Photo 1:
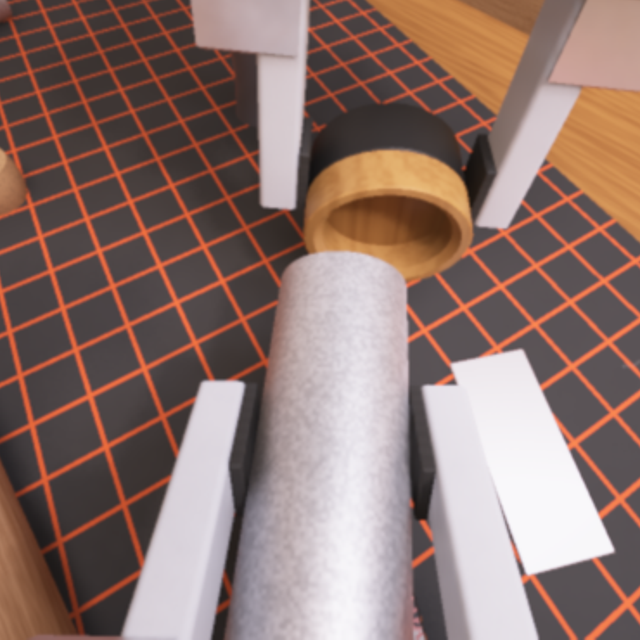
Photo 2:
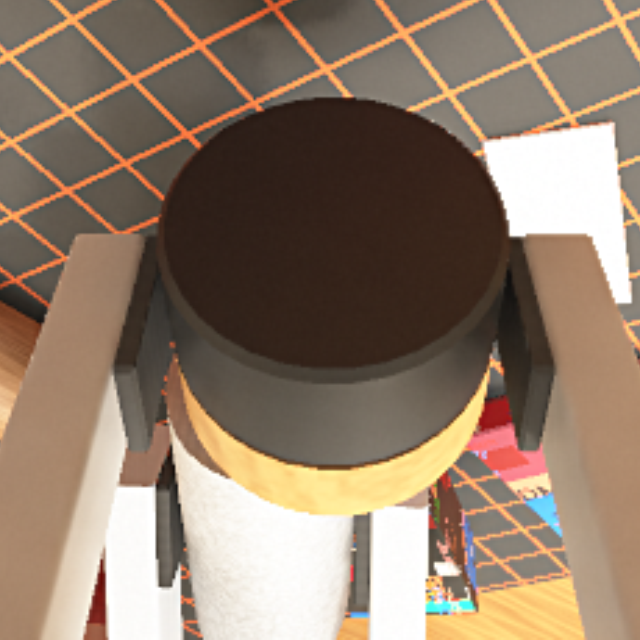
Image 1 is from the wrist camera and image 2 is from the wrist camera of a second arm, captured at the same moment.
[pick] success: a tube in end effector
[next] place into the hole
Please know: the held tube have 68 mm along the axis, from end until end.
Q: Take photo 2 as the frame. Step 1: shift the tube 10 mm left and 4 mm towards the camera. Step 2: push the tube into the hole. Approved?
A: No. That move goes the wrong way. Tilt the tube's tail end 2° right, pivoting on its tip. Move the tube 10 mm right and 4 mm towards the camera. Then slide it straight in.
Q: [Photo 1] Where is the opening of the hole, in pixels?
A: [386, 242]
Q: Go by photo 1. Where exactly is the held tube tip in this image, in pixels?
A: [343, 287]
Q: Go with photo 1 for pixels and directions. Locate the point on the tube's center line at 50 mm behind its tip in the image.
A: [326, 532]
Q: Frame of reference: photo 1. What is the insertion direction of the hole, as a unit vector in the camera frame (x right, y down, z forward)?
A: [0.04, -0.80, 0.60]
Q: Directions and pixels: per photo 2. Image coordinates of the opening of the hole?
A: [334, 350]
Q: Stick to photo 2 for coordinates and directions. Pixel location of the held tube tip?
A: [266, 378]
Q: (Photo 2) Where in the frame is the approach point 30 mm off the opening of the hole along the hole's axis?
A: [335, 462]
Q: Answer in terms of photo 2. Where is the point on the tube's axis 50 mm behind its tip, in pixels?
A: [271, 541]
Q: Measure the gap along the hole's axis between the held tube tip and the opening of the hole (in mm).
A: 12 mm
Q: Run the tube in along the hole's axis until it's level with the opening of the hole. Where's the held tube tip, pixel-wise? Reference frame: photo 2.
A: [262, 330]
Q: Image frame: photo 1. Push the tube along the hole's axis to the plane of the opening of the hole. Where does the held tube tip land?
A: [344, 245]
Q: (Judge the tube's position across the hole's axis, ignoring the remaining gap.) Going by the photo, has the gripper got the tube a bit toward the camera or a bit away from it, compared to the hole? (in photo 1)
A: A bit away from the camera, 2 mm.
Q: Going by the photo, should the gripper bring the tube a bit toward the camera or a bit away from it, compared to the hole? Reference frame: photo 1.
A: A bit toward the camera, 2 mm.
